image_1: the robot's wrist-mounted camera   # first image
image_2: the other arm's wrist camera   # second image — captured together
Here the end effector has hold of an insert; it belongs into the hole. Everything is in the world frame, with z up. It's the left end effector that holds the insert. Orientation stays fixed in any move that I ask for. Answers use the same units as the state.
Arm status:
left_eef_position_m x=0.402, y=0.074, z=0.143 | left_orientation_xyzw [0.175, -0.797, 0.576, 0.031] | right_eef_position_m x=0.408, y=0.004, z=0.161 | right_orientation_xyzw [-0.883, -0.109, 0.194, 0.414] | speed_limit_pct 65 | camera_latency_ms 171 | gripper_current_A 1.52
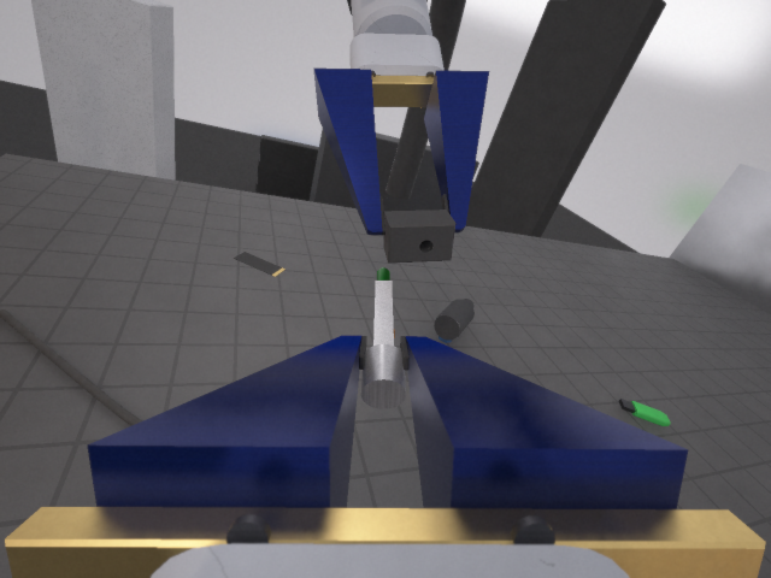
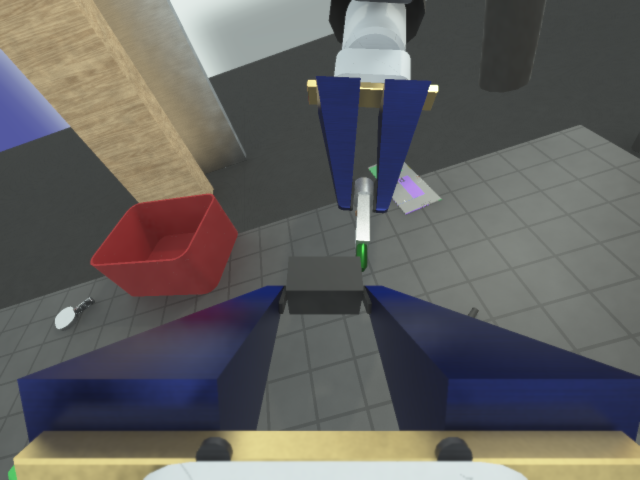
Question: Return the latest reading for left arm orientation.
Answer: [0.175, -0.797, 0.576, 0.031]
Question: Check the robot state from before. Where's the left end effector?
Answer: x=0.402, y=0.074, z=0.143
